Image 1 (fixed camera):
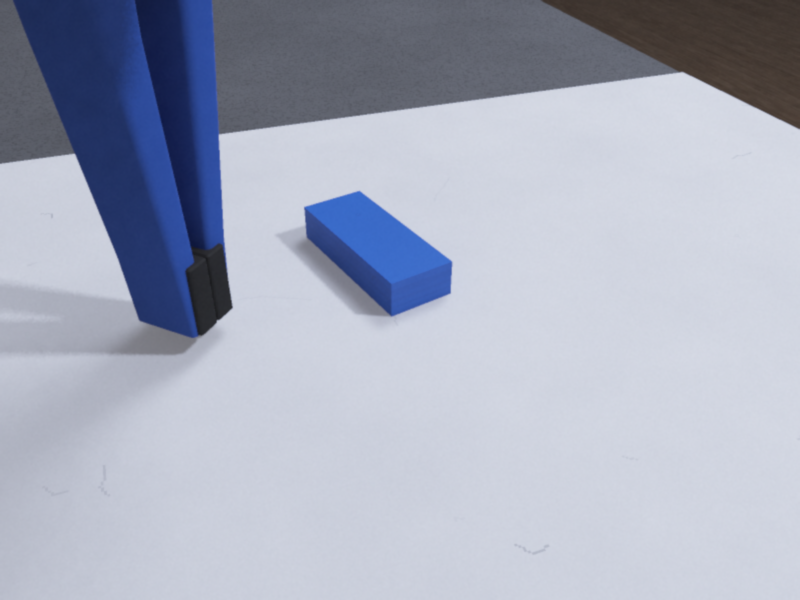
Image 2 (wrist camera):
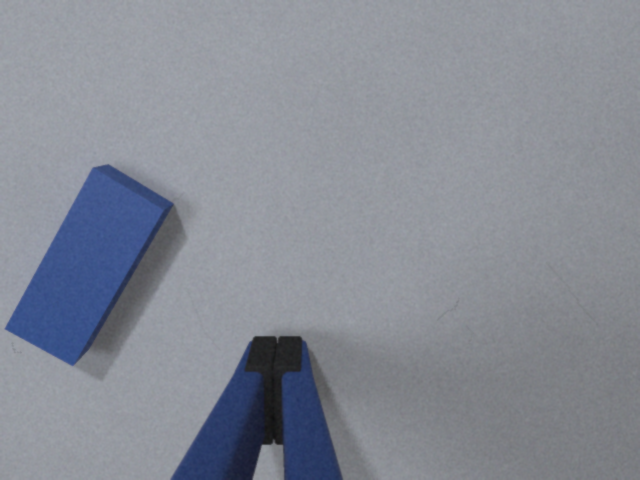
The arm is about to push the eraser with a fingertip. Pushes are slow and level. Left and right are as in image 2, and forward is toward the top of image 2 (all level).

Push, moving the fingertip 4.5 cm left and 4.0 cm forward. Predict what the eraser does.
It slides, and turns counterclockwise by about 30° (seen from above).
